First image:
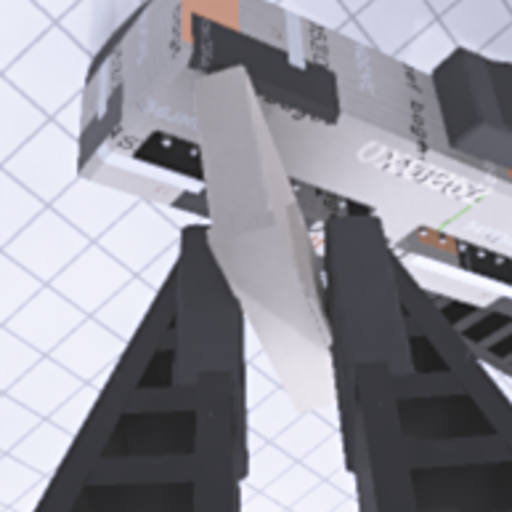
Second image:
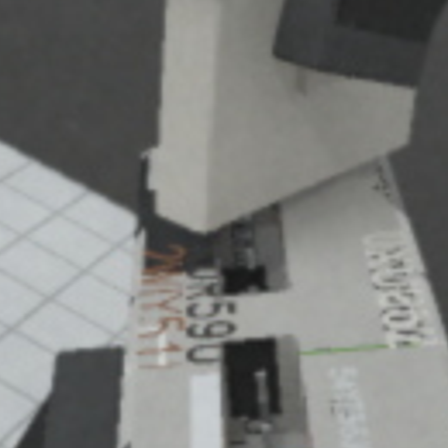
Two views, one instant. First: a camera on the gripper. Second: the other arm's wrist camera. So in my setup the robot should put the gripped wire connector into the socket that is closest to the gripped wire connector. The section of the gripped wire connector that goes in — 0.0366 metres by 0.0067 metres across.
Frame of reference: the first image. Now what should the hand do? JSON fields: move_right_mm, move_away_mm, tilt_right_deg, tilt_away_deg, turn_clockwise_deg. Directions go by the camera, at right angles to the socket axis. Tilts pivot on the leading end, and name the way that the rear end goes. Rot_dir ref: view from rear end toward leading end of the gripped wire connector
{"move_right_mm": 0.2, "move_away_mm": 6.4, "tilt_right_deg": -5, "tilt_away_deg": 7, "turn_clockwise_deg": -42}
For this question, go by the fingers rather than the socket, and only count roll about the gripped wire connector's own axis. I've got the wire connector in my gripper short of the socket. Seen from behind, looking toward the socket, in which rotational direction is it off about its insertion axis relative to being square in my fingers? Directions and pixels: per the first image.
Counter-clockwise
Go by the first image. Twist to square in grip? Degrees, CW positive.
+14°
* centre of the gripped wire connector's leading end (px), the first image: [257, 168]
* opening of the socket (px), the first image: [259, 183]
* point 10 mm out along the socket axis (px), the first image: [263, 244]
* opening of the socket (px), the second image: [247, 212]
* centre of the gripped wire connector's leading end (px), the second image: [291, 176]
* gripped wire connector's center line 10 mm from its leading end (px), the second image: [299, 89]
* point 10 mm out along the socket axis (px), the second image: [239, 125]
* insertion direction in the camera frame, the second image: [0.07, 0.85, 0.53]
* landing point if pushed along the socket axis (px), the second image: [292, 194]
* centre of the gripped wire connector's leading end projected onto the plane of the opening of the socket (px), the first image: [256, 155]
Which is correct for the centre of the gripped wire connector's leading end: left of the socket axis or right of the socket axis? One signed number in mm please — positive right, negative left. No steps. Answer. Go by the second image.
5
